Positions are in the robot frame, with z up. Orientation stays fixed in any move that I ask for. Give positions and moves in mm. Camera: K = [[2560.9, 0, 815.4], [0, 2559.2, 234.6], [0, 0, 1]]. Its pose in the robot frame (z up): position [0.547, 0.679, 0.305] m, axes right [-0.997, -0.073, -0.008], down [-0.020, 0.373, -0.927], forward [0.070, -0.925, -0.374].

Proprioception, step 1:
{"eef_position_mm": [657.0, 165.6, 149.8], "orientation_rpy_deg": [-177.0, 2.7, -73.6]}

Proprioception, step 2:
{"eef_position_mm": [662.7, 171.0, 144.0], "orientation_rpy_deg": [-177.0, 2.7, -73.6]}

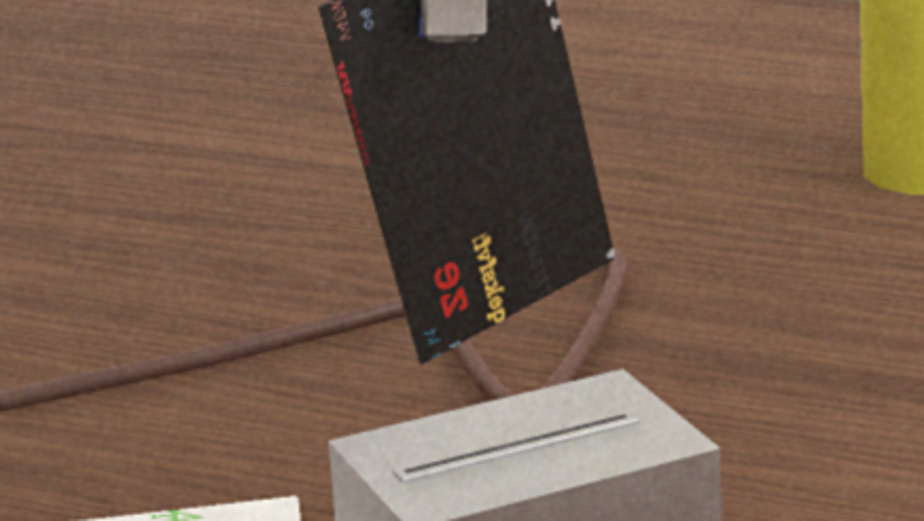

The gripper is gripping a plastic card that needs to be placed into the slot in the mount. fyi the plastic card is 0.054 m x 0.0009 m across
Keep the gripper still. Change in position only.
[0.0, 0.0, 0.0]

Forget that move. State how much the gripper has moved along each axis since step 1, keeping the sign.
[5.7, 5.4, -5.8]

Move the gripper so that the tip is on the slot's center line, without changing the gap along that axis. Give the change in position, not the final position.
[2.9, -3.7, 0.0]
